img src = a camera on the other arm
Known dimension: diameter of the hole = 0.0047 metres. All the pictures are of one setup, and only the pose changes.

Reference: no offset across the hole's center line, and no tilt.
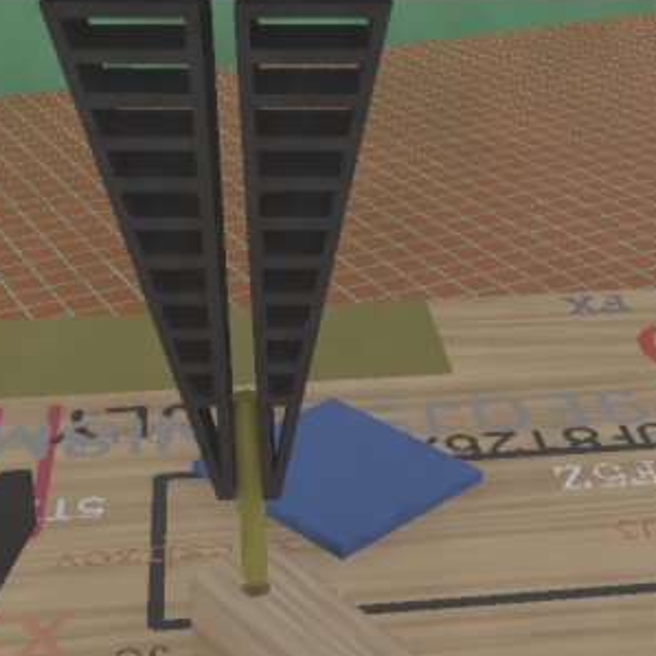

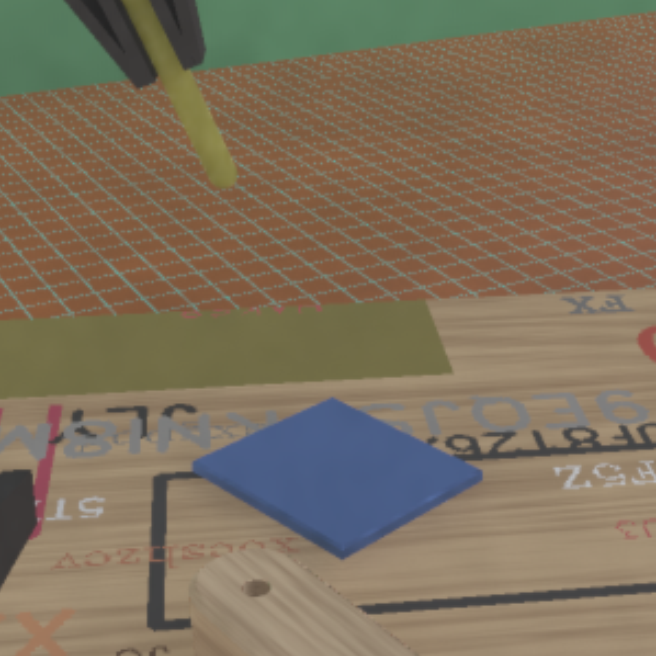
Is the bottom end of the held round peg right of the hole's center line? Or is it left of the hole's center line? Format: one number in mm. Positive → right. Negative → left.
-1
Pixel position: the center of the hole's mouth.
x=256, y=587
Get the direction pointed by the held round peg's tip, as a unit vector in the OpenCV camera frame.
[0.35, 0.75, 0.56]

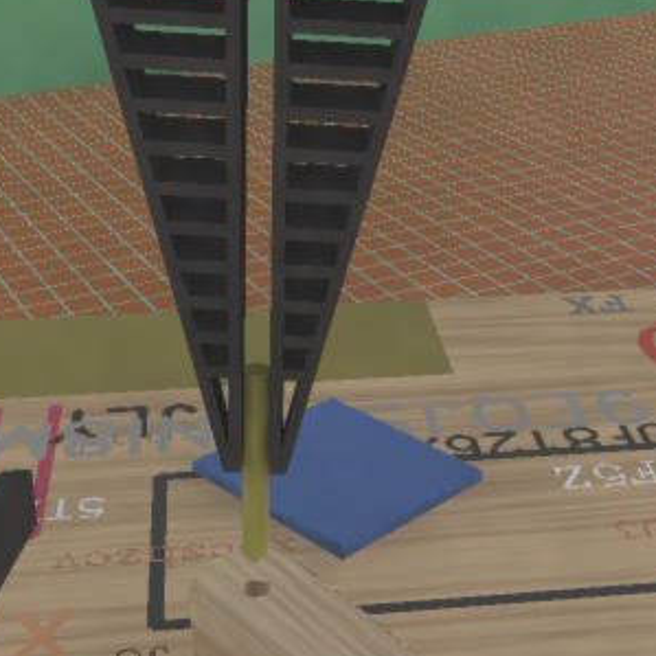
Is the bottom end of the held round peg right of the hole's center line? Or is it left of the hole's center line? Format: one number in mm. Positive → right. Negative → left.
0
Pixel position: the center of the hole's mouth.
x=256, y=587
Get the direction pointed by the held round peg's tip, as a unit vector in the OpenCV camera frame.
[-0.06, 0.86, 0.51]

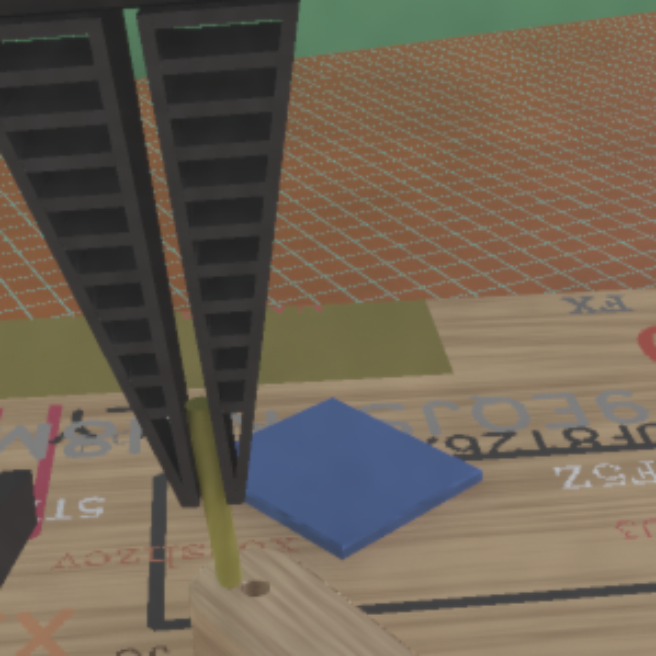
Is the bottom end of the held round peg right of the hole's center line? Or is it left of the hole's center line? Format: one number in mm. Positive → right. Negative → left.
-4
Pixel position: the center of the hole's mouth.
x=256, y=587
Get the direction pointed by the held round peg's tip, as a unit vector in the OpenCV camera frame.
[0.07, 0.83, 0.55]
